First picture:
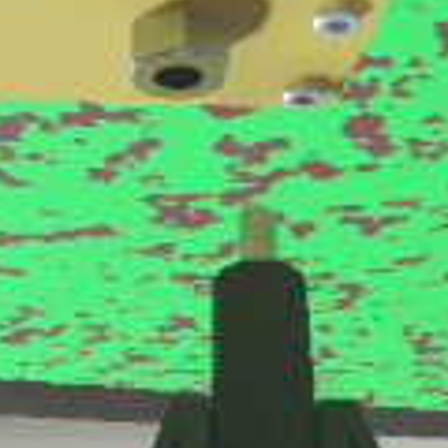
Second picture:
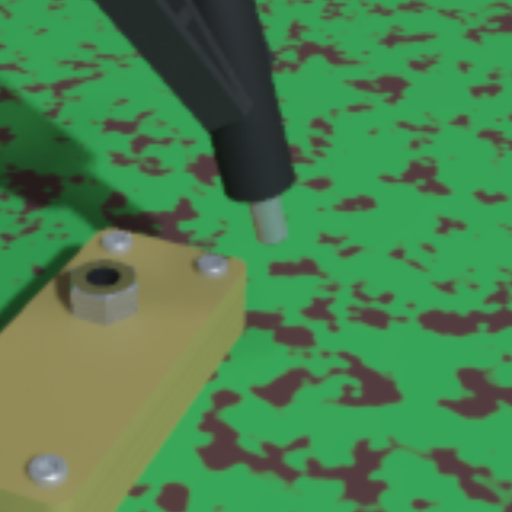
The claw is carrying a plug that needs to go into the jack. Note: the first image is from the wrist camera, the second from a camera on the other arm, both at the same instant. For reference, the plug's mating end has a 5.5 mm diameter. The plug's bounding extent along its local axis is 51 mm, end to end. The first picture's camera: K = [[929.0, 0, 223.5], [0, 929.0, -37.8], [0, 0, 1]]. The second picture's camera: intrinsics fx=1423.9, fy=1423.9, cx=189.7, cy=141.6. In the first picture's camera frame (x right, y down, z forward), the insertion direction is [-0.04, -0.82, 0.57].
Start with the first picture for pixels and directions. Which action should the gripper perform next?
Swing the plug's back end 2° right and 14° away from the camera, pivoting on its leading end. Shift the plug 9.2 mm left and 27.7 mm towards the camera. Then push it straight in.
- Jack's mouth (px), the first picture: (178, 77)
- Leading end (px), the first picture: (256, 211)
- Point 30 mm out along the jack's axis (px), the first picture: (183, 345)
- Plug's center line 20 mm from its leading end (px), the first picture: (261, 352)
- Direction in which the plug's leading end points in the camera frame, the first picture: [0.00, -0.66, 0.75]
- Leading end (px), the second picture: (273, 239)
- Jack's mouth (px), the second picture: (103, 277)
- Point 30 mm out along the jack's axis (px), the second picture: (100, 121)
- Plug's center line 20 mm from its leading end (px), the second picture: (248, 137)
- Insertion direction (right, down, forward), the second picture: [-0.01, 0.89, 0.46]
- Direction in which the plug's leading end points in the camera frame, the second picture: [0.23, 0.87, 0.43]
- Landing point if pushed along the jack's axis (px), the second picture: (271, 272)
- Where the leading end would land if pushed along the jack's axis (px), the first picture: (253, 166)
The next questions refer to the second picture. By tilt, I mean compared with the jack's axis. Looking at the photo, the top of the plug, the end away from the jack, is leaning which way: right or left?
left
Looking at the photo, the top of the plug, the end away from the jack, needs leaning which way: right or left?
right
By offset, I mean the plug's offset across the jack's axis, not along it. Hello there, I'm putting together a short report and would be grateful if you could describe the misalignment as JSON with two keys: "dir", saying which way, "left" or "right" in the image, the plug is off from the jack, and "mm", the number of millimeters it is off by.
{"dir": "right", "mm": 29.1}
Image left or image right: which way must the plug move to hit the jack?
Image left
